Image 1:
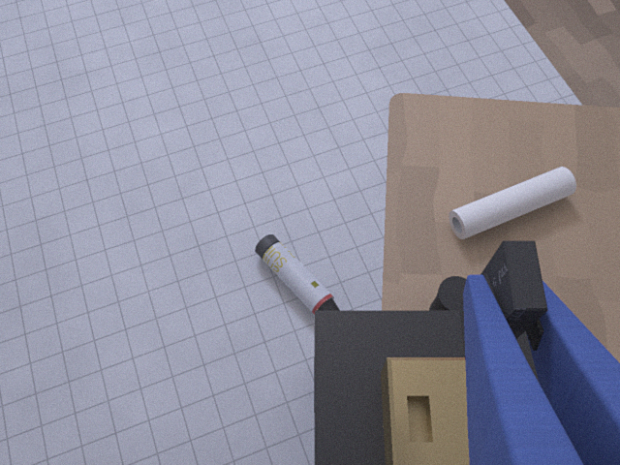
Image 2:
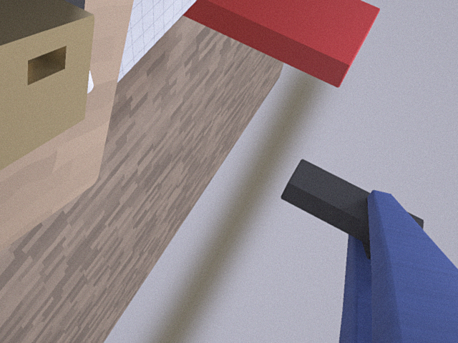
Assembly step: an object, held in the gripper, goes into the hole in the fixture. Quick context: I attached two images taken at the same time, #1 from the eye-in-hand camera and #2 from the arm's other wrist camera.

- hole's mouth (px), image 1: [419, 418]
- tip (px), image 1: [474, 334]
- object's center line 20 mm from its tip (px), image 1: [495, 308]
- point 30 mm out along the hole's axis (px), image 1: [434, 403]
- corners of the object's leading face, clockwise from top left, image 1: [458, 306], [483, 306], [490, 362], [465, 362]
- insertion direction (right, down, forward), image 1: [0.00, 0.45, 0.89]
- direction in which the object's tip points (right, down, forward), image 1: [0.00, 0.45, 0.90]
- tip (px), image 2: [291, 177]
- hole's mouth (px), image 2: [47, 64]
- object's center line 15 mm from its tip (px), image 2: [335, 200]
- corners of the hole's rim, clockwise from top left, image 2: [27, 60], [66, 45], [65, 68], [27, 85]
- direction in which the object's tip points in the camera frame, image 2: [-0.87, -0.46, 0.16]
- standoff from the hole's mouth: 85.6 mm
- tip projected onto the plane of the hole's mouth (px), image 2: [62, 60]
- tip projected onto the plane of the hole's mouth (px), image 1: [420, 400]

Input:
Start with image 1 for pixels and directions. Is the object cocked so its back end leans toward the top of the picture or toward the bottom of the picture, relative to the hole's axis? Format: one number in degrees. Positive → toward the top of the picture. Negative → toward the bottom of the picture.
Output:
0

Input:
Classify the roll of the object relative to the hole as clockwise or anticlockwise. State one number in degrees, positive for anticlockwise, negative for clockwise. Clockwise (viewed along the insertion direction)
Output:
0

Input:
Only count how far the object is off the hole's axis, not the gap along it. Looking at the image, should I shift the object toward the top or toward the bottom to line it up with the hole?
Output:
Shift it toward the bottom of the image.

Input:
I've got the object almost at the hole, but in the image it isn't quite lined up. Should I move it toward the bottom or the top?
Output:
bottom

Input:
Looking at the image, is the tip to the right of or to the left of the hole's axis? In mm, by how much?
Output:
0.9 mm right

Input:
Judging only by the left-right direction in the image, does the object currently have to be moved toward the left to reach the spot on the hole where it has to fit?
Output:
Yes
